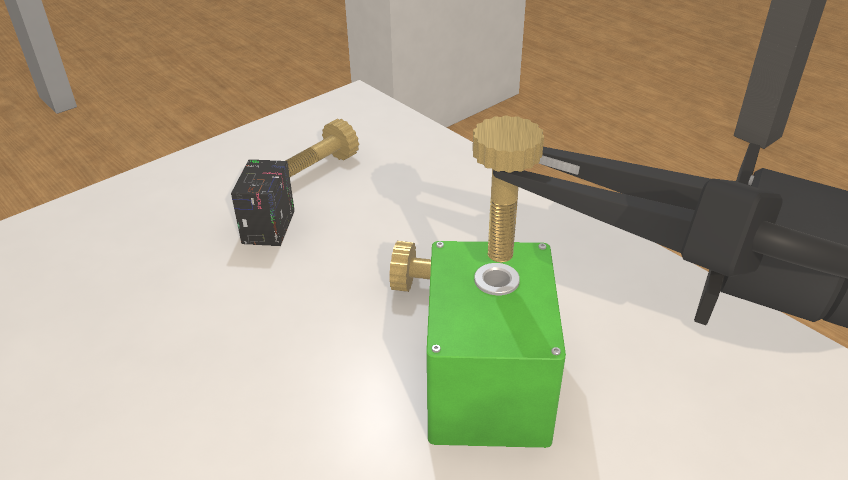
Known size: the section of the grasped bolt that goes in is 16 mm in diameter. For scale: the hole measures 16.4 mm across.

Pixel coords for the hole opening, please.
(497, 277)

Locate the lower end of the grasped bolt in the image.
(500, 254)

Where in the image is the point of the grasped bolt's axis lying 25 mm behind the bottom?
(502, 222)

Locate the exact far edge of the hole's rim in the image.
(497, 268)

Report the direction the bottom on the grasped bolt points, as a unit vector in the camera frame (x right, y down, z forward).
[0.01, 0.78, 0.62]

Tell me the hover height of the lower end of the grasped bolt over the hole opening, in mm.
19

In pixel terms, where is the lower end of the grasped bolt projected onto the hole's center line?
(498, 254)

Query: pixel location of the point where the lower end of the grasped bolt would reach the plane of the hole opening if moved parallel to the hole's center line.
(498, 277)

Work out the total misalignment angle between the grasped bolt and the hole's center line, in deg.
0.0
